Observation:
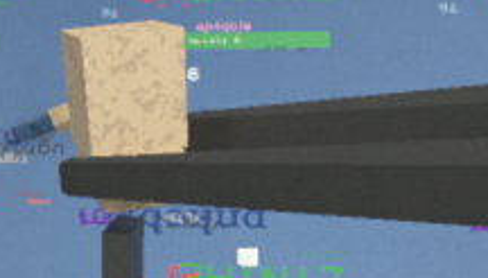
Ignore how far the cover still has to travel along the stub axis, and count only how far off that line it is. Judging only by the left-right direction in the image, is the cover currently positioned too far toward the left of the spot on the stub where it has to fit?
No
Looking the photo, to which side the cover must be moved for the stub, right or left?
Left
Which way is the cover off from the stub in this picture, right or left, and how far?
Right, 1.3 mm
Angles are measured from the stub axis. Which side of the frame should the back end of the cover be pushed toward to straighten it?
Right
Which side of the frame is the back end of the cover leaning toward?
Left
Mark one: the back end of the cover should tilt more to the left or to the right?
right
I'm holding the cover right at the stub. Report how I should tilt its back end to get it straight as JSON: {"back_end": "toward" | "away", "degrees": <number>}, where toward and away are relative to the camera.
{"back_end": "away", "degrees": 4}
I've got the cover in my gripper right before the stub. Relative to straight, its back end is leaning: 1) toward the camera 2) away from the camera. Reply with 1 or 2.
1
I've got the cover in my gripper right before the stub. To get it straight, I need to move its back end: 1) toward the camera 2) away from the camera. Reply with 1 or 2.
2
